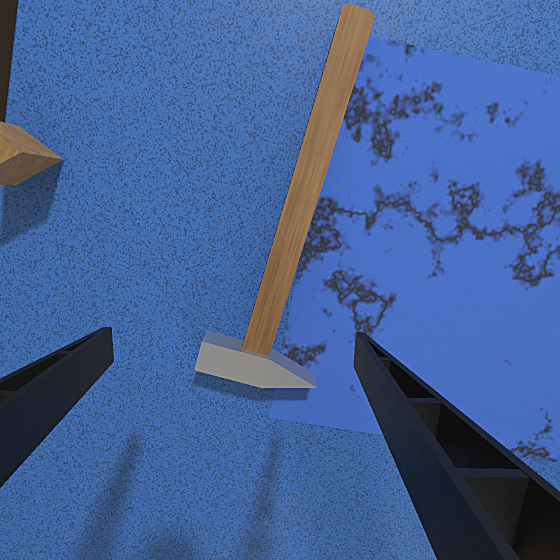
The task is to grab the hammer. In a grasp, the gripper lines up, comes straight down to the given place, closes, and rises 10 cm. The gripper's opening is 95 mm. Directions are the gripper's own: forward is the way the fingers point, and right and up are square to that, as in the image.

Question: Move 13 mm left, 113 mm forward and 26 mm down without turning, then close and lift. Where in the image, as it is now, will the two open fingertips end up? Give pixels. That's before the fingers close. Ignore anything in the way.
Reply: [164, 316] and [300, 319]

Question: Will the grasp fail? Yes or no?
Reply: No
